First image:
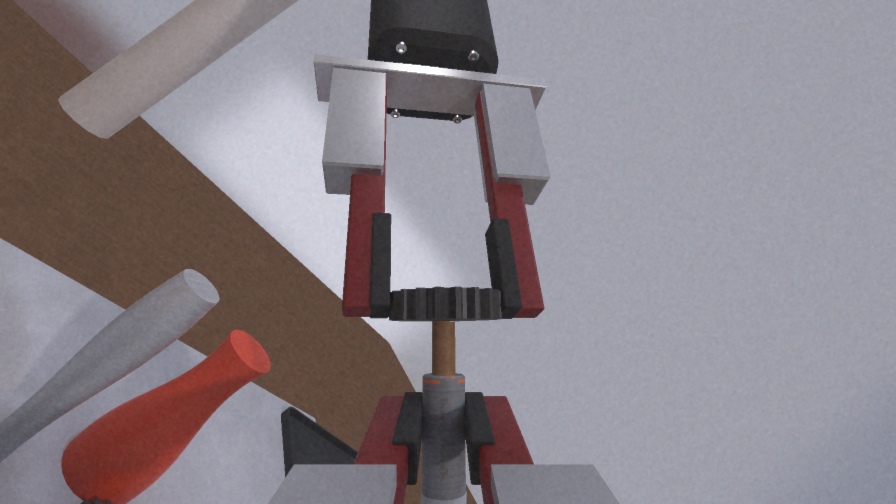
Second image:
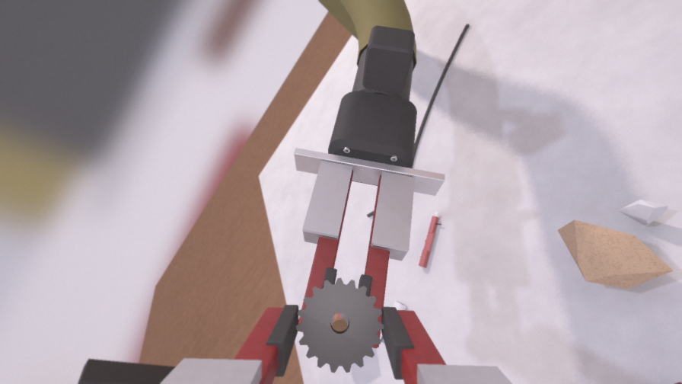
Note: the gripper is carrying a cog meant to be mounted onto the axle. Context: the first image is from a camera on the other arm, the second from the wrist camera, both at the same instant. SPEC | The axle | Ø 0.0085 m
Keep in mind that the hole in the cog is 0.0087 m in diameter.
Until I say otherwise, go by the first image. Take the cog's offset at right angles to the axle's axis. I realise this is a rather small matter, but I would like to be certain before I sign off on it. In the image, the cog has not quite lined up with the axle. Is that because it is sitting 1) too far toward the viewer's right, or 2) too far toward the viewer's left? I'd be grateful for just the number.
1
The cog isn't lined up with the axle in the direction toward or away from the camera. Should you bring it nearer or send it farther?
Farther
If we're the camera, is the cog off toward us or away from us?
toward us
